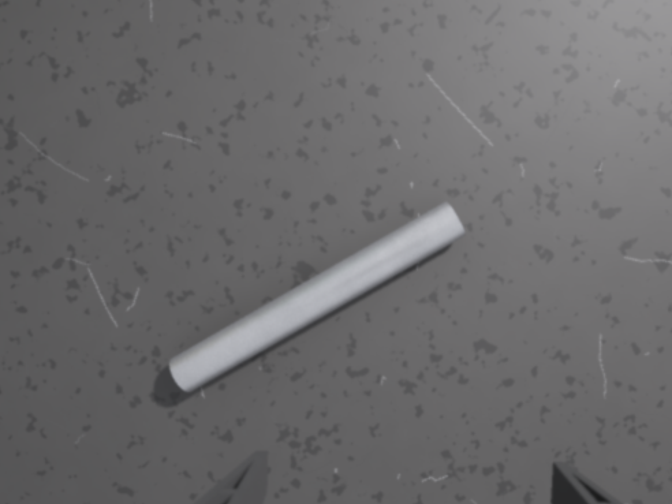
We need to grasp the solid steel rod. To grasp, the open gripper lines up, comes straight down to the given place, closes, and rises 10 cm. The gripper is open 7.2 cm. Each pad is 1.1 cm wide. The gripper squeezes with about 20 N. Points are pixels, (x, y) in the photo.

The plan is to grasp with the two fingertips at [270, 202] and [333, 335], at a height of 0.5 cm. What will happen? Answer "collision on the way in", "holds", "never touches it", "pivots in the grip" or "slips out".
holds
